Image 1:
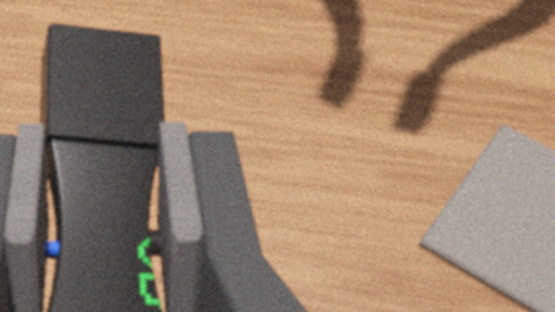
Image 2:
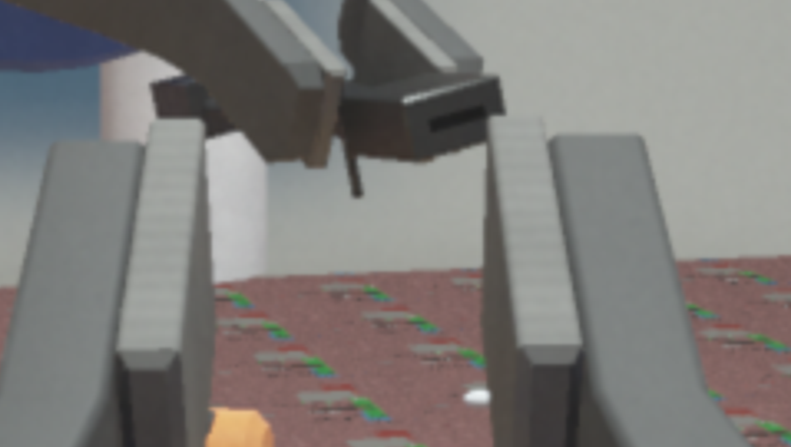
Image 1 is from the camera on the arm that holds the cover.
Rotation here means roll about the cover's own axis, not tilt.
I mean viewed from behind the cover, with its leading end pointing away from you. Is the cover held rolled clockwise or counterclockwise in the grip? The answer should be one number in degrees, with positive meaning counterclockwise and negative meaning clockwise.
-11
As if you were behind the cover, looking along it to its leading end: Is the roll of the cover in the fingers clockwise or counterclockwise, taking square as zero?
Clockwise
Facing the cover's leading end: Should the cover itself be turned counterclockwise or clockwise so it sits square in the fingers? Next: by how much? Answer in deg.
11° clockwise
